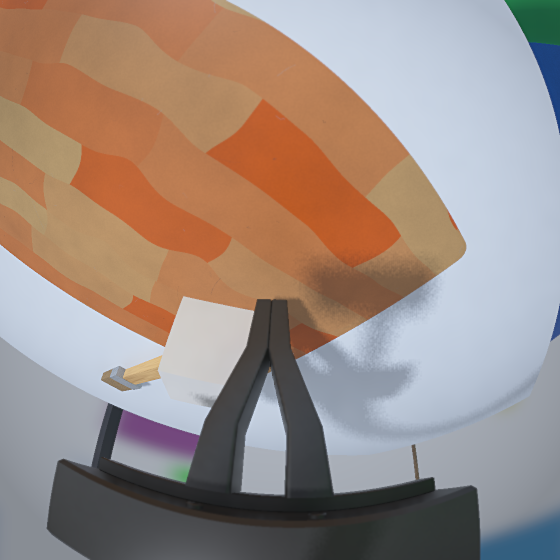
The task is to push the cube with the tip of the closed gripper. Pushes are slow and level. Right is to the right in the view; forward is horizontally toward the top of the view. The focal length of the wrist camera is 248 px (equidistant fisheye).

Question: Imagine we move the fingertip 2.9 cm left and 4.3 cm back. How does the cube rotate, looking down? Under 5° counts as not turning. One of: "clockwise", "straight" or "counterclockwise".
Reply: clockwise

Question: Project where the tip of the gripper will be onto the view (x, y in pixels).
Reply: (228, 352)

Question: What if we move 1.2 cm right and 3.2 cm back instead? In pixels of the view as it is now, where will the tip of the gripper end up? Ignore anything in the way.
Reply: (293, 345)
